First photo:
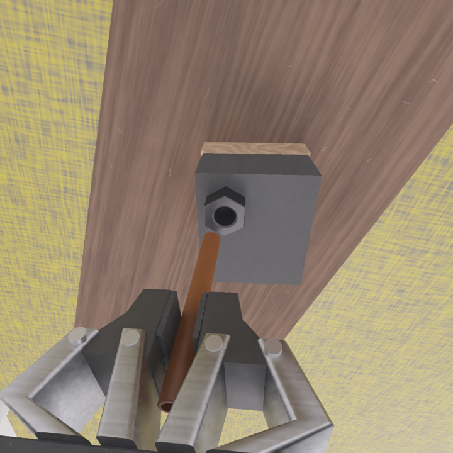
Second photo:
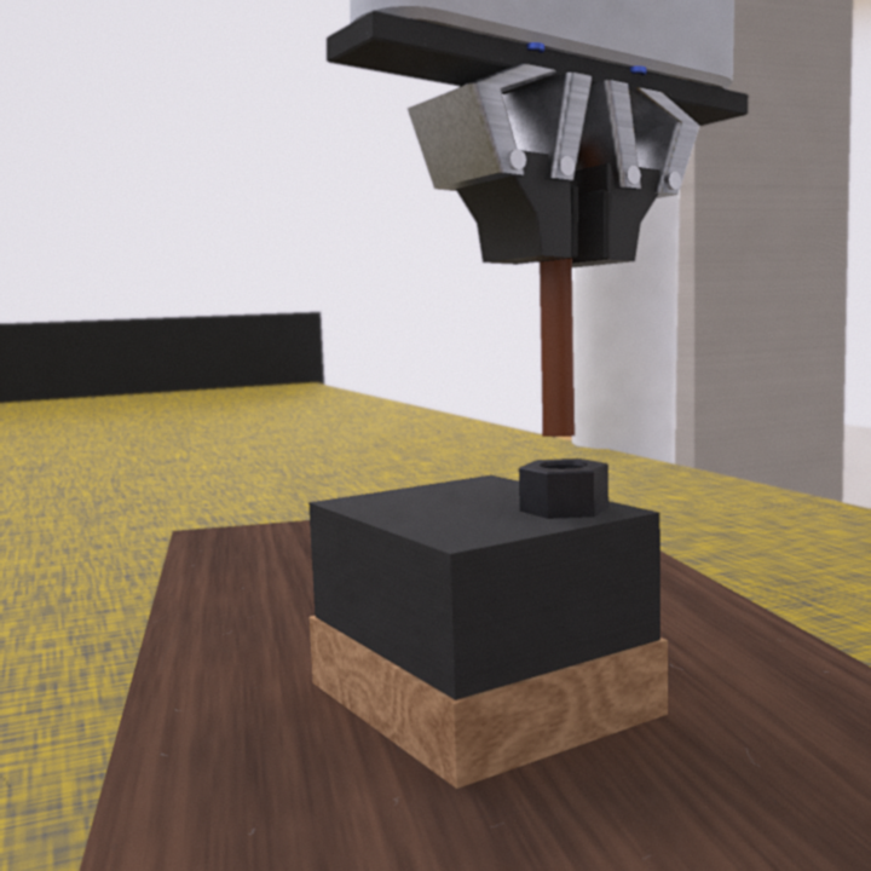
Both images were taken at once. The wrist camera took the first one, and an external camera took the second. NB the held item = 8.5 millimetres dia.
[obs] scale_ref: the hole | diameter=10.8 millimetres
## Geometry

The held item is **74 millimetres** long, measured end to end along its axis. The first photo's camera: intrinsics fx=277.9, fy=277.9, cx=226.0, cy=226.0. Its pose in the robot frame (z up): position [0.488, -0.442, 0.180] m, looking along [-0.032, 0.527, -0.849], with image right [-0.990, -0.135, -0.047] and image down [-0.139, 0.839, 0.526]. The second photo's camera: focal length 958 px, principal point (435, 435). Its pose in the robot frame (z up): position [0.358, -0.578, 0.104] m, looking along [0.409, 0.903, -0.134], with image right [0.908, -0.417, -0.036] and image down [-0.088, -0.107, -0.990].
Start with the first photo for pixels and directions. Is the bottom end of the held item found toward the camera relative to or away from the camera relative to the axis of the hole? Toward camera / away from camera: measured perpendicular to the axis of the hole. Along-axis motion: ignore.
away
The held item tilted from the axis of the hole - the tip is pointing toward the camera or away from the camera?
toward
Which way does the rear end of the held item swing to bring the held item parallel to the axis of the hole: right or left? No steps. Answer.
right
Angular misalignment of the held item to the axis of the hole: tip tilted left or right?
right
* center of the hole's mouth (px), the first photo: (224, 217)
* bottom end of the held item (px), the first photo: (211, 239)
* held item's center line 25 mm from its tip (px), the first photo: (203, 276)
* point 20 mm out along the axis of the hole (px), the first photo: (222, 240)
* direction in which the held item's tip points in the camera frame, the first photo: [0.10, -0.58, 0.81]
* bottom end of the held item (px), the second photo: (558, 436)
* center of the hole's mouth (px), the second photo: (563, 464)
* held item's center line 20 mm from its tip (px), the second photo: (557, 359)
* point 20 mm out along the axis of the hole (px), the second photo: (562, 385)
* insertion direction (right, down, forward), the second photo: [0.04, 0.99, 0.13]
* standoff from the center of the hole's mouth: 5.8 mm
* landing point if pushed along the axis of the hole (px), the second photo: (559, 458)
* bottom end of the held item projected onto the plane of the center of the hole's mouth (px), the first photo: (212, 232)
